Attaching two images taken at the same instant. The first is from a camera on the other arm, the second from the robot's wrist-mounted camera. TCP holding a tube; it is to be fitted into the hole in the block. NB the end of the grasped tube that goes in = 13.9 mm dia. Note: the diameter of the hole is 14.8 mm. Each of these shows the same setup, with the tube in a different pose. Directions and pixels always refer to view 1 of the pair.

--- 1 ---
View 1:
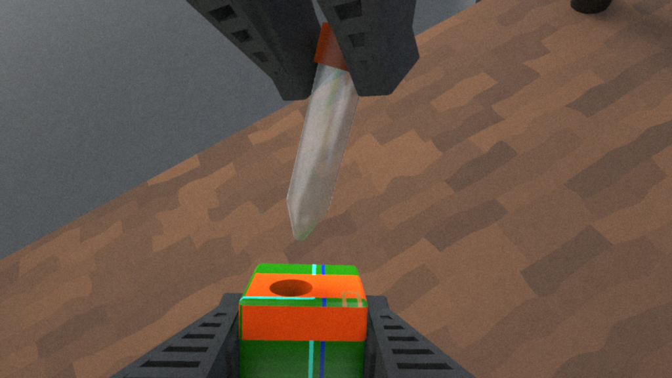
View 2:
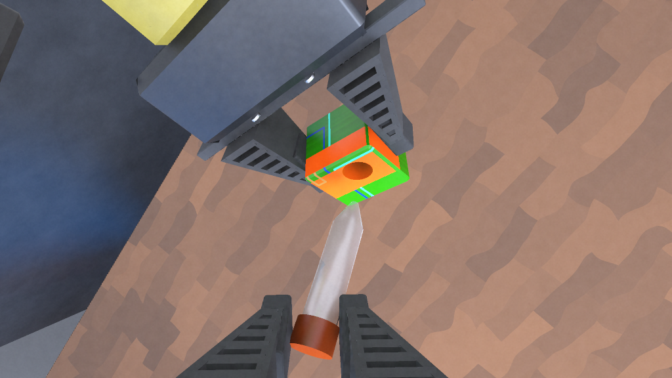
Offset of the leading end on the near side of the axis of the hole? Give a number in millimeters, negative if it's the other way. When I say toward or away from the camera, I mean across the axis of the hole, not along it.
0.7
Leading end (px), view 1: (299, 238)

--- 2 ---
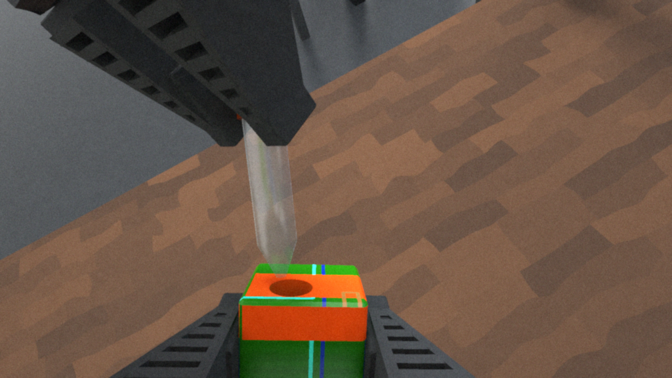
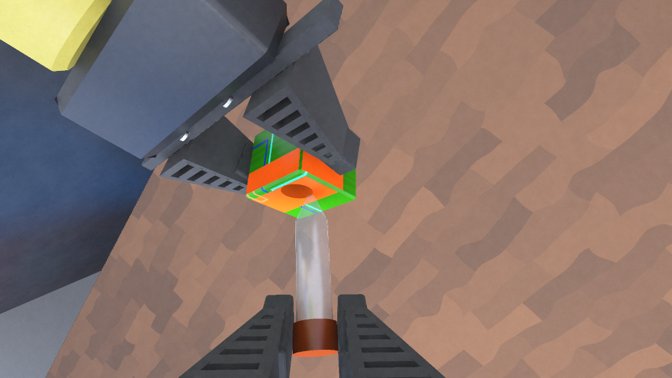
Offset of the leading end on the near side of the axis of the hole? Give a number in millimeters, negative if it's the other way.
-5.4
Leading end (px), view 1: (281, 275)

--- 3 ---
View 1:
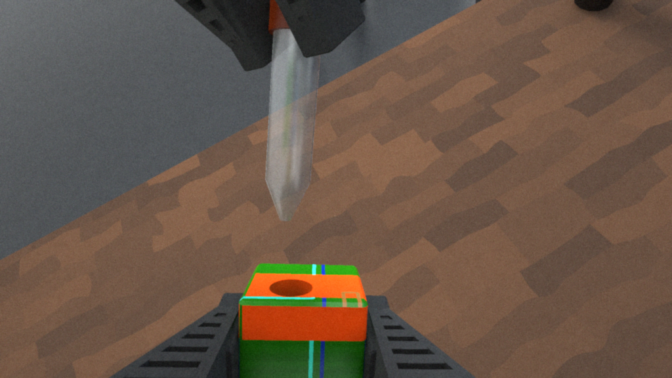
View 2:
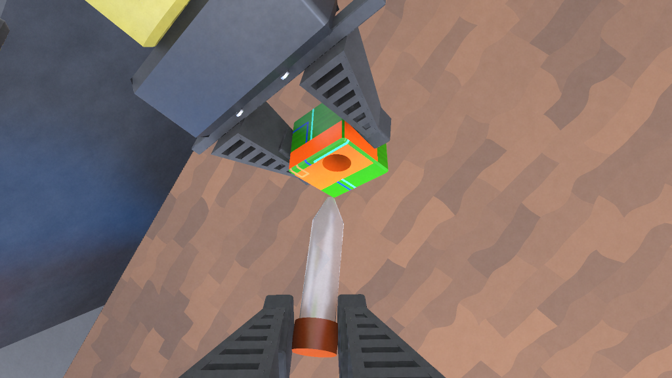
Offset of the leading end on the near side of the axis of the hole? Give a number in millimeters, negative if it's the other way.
5.4
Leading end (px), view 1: (285, 219)

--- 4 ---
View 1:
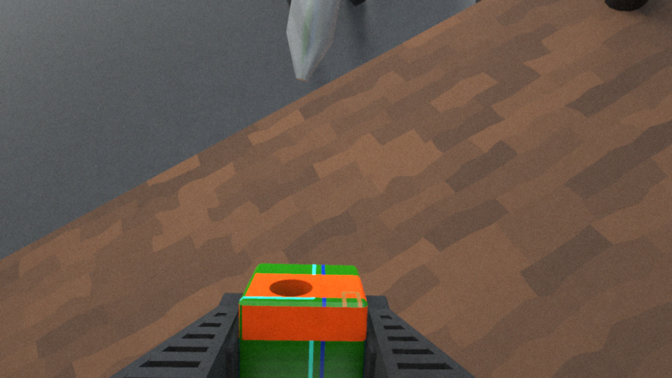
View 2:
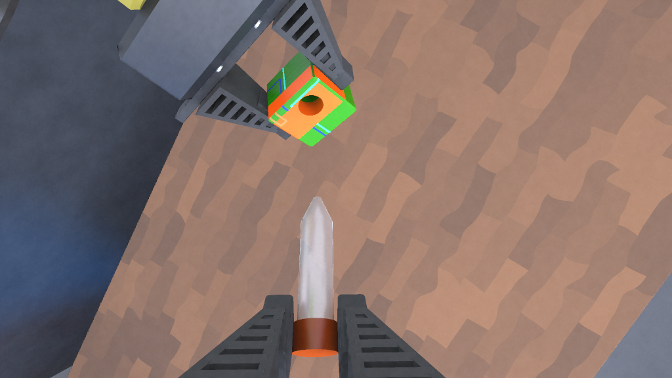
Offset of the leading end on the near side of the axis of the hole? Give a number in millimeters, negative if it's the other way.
4.2
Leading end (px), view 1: (301, 79)

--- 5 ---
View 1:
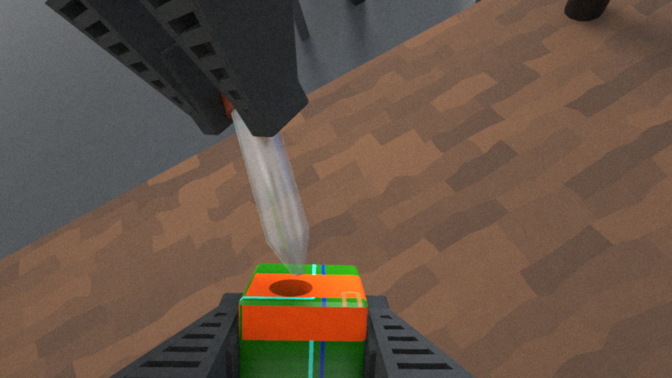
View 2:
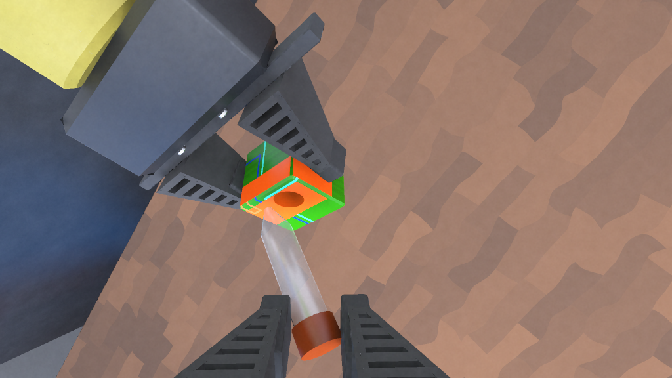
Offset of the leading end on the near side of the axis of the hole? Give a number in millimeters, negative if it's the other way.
9.6
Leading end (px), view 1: (299, 274)

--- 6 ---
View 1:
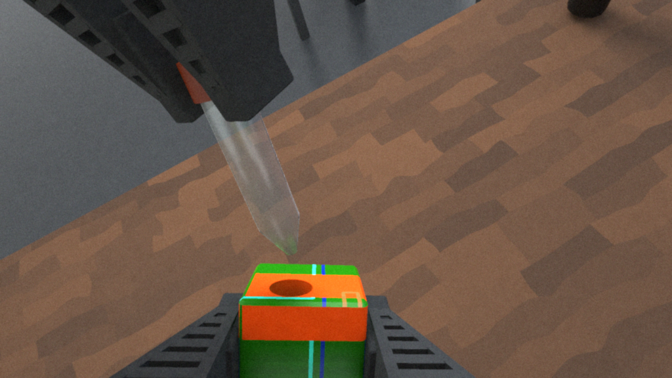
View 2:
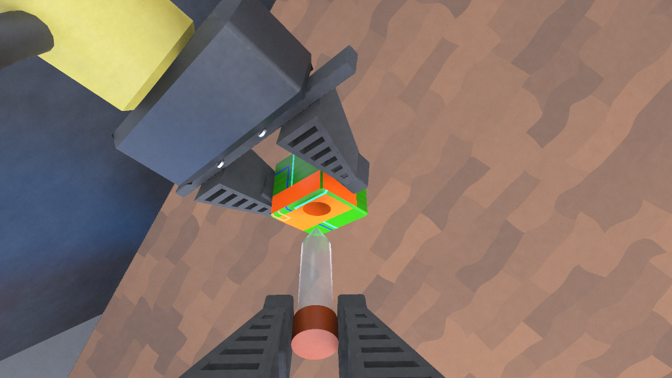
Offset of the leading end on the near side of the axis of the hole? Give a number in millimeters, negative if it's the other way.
0.0
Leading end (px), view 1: (292, 251)
